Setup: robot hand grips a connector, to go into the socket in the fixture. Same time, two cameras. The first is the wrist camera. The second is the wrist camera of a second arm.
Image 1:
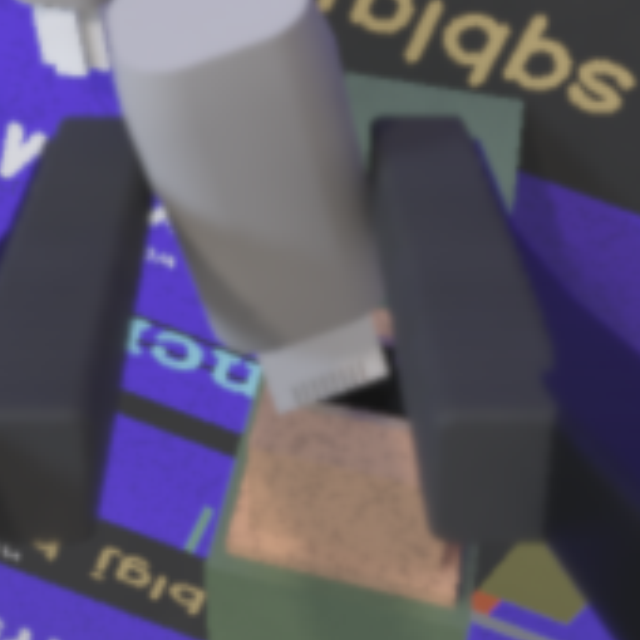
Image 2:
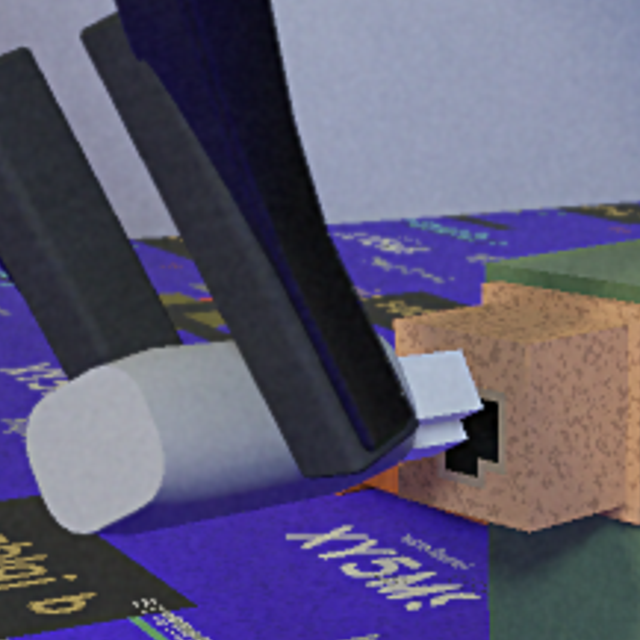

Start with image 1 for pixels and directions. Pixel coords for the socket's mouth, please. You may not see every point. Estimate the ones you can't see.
[365, 384]

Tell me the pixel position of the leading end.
[323, 368]

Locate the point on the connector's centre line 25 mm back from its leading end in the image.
[273, 214]

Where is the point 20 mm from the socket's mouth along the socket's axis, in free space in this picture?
[376, 263]

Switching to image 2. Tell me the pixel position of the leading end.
[432, 399]

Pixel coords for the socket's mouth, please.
[460, 424]

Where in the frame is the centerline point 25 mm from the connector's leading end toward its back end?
[283, 422]

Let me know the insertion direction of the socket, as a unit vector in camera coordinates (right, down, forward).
[0.69, -0.24, 0.68]

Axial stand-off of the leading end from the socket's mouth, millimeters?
7.9 mm

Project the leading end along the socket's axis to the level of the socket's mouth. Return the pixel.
[485, 388]

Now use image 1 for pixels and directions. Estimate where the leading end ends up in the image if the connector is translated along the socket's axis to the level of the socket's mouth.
[321, 413]

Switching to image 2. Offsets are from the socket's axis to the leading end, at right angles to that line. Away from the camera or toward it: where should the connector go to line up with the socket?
Away from it

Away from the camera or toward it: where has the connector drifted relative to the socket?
Toward it

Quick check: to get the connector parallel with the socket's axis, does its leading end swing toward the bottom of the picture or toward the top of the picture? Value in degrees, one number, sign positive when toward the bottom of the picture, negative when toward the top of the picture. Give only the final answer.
-2

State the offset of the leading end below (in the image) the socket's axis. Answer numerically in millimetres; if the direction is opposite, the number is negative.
-3.3

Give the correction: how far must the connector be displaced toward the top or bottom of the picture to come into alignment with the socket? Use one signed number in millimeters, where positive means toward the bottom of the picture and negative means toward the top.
+3.3 mm

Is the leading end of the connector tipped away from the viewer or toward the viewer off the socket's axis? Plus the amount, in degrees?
13° away

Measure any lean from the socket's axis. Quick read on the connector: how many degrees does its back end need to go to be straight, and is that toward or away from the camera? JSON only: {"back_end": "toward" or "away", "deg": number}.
{"back_end": "away", "deg": 13}

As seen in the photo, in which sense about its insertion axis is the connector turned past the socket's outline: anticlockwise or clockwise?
anticlockwise

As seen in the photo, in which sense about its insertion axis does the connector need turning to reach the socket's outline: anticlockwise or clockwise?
clockwise
